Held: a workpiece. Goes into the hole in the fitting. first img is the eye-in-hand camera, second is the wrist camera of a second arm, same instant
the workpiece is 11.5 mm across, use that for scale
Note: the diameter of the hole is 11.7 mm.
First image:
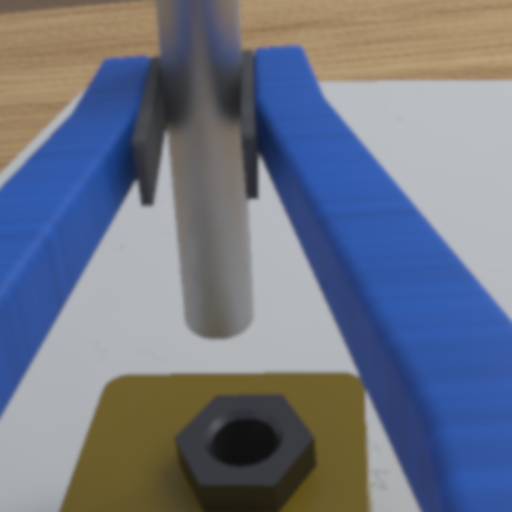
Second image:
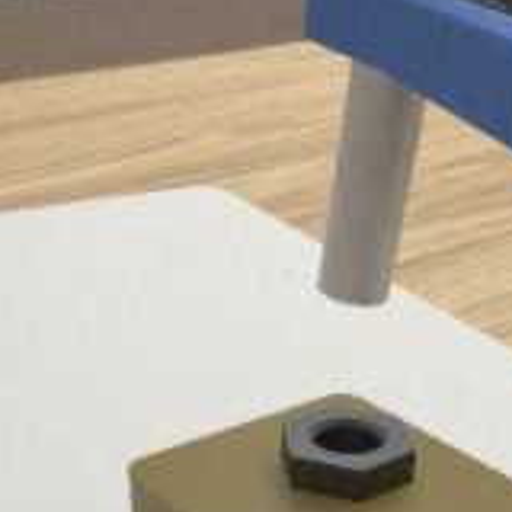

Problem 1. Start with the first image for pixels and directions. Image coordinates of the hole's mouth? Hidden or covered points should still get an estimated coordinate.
[243, 436]
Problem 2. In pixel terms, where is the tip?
[219, 314]
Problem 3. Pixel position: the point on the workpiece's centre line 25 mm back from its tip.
[210, 187]
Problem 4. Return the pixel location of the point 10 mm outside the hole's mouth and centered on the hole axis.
[237, 390]
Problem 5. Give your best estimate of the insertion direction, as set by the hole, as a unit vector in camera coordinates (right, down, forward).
[0.10, 0.93, 0.36]
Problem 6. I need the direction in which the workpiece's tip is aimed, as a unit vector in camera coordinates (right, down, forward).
[0.04, 0.89, 0.46]
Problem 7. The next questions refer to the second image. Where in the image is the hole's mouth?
[347, 435]
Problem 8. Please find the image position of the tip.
[352, 290]
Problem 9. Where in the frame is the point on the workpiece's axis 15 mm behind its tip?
[369, 195]
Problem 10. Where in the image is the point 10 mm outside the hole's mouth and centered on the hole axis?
[350, 381]
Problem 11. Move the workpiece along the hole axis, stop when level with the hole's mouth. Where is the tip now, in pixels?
[345, 439]
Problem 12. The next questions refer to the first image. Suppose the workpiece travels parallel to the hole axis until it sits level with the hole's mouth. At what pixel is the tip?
[235, 440]
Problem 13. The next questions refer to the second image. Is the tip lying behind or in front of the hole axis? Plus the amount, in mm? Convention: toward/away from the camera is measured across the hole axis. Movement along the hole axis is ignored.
in front, 2 mm
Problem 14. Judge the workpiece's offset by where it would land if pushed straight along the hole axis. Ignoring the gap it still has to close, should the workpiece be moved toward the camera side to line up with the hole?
No
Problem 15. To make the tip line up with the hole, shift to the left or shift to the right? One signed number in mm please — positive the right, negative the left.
0
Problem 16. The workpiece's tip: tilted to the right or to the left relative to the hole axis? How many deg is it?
left, 7°
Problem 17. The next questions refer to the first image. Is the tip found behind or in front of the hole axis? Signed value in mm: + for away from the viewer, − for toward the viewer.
-1
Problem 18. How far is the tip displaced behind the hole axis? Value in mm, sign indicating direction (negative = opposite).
-1
